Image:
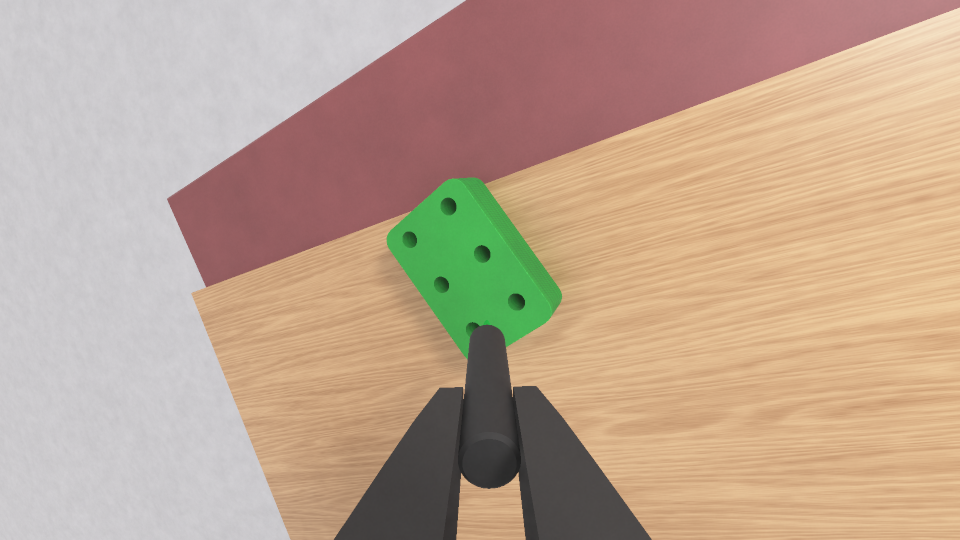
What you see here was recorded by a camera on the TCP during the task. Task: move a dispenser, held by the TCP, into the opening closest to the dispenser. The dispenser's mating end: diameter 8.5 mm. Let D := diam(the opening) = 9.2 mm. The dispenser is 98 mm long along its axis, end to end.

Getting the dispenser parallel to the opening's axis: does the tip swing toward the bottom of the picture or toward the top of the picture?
Up
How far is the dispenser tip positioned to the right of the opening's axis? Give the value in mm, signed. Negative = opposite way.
-2.2
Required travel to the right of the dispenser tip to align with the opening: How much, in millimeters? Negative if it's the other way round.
2.2
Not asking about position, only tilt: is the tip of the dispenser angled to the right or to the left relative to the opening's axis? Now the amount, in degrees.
21° left
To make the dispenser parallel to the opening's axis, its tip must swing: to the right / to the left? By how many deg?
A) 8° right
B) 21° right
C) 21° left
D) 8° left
B
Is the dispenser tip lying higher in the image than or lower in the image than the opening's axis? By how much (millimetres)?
1.8 mm higher
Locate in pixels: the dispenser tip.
(486, 321)
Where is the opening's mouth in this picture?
(516, 302)
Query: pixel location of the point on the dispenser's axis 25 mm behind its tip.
(487, 342)
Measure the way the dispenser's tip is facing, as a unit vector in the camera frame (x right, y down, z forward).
[0.01, -0.19, 0.98]
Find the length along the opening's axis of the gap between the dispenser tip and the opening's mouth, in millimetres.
37.2
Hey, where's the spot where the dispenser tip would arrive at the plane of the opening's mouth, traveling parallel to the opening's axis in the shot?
(512, 298)
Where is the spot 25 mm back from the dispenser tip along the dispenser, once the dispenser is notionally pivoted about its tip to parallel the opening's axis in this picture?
(464, 343)
